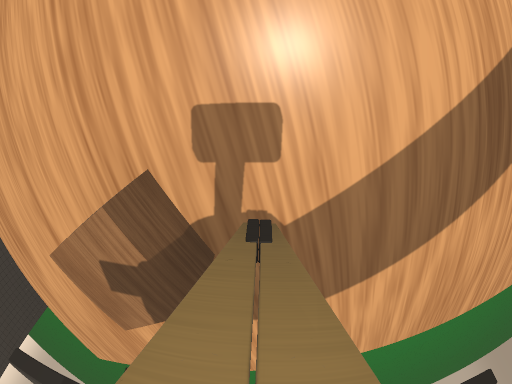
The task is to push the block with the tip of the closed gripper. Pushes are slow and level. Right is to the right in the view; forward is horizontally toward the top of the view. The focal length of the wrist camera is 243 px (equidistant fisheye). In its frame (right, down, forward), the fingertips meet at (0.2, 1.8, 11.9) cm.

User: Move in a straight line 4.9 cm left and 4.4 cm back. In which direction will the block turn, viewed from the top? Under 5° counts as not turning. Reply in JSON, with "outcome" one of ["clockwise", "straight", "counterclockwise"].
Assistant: {"outcome": "clockwise"}
